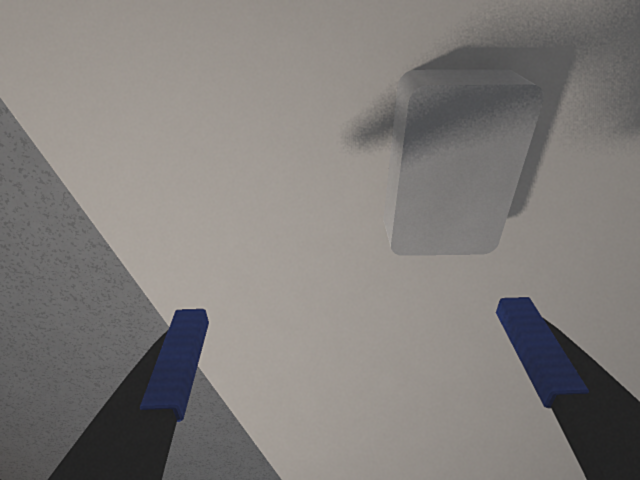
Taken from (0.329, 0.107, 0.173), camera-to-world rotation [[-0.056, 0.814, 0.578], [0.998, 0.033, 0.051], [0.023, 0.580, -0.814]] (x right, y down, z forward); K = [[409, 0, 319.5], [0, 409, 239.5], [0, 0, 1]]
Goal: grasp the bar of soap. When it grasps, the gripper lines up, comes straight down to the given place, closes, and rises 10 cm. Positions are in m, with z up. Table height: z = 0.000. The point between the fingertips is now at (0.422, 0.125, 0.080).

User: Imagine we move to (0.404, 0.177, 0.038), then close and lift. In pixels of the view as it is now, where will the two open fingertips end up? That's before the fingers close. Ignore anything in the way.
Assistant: (362, 205) and (601, 197)

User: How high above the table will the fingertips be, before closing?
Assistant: 0.038 m

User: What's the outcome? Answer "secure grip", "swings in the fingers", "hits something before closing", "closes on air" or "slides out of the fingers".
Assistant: closes on air
